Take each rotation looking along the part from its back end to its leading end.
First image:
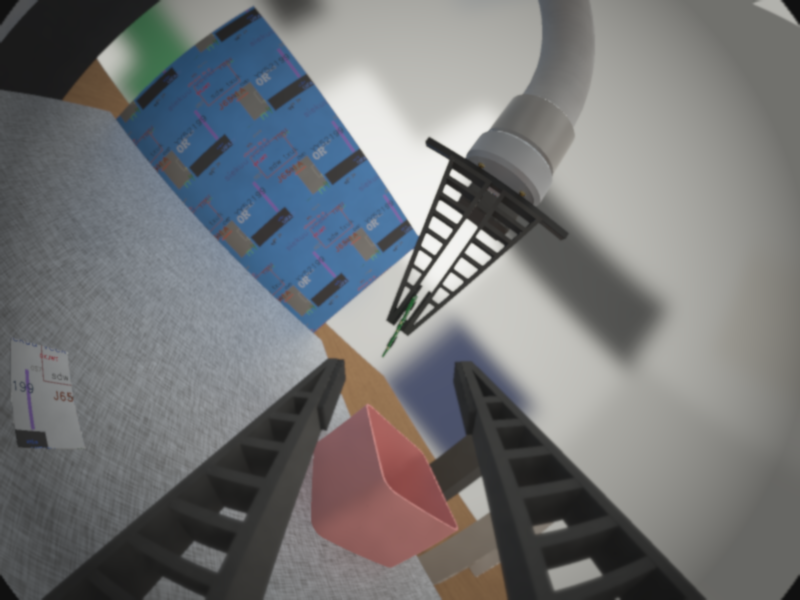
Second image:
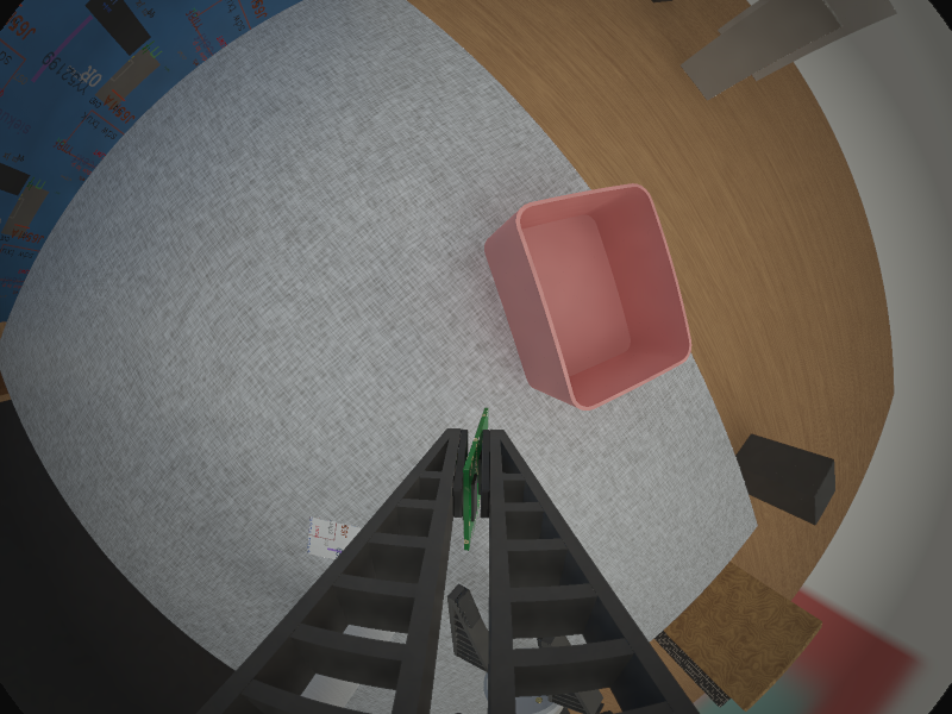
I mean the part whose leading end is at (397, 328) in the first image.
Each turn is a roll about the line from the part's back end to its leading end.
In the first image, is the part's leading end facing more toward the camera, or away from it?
Toward

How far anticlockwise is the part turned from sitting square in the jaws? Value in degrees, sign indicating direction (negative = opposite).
-7
